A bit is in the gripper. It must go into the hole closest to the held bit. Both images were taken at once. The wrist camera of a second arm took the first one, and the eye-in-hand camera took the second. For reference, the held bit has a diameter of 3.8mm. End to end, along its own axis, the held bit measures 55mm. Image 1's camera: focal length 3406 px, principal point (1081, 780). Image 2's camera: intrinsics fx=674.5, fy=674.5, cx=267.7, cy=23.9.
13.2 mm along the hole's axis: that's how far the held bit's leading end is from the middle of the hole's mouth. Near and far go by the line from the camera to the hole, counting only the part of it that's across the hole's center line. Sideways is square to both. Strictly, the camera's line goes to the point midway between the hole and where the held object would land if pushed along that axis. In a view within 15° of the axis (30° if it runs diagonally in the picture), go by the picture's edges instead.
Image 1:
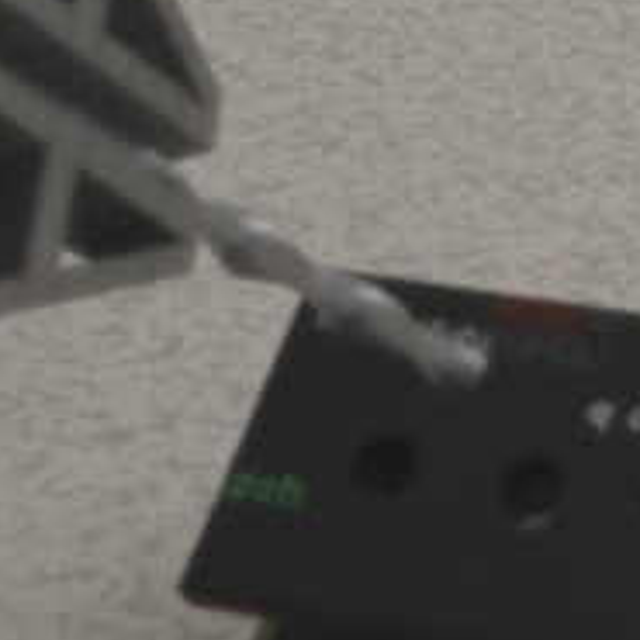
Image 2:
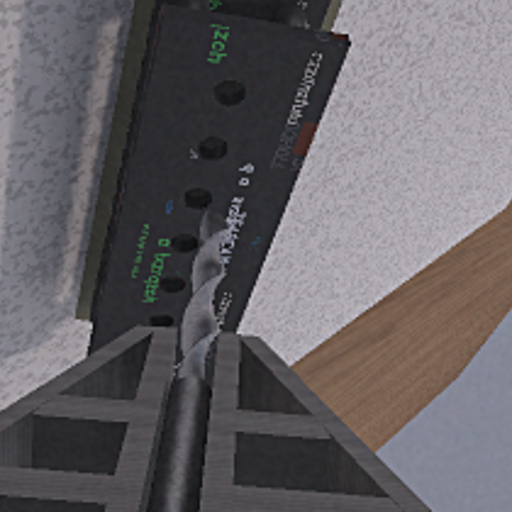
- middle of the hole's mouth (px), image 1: (528, 487)
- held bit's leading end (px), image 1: (466, 379)
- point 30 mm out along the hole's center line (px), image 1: (368, 222)
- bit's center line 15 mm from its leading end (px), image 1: (303, 279)
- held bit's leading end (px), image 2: (216, 219)
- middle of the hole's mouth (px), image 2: (212, 149)
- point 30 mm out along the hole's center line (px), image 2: (223, 337)
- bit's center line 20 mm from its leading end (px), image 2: (202, 318)
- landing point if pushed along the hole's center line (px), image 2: (212, 150)
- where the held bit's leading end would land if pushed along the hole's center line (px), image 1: (531, 487)
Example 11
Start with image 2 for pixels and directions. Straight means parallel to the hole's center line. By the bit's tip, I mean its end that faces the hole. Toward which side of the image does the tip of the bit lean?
Right
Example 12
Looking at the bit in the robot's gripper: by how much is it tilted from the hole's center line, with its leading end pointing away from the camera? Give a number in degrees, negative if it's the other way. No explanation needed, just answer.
20
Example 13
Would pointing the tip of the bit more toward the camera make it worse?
No
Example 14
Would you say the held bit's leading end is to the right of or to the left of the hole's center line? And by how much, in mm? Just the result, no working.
0 mm
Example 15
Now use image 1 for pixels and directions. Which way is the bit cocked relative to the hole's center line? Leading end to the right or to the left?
right
